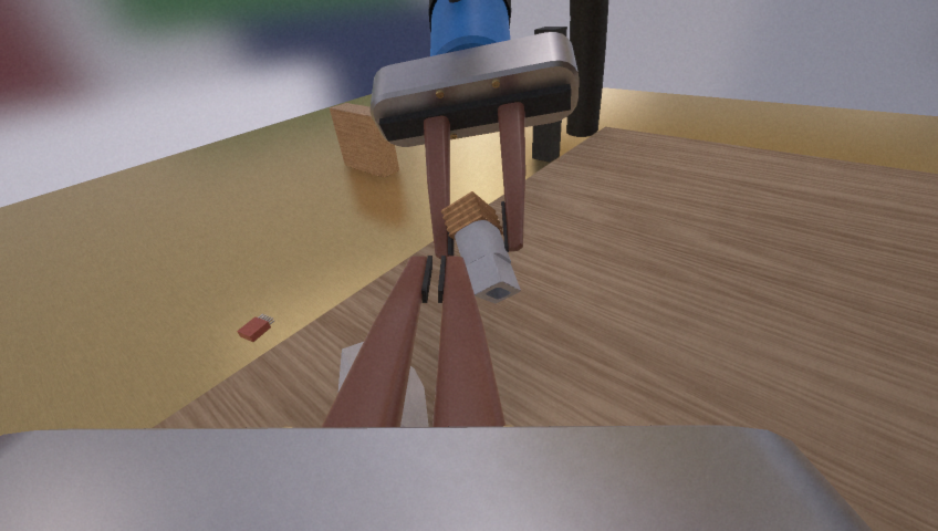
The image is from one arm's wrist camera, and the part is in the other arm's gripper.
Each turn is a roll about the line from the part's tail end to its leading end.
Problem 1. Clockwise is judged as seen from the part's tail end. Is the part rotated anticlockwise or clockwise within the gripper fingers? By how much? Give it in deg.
19° clockwise
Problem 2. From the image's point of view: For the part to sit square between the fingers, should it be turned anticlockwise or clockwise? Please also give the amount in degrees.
19° clockwise
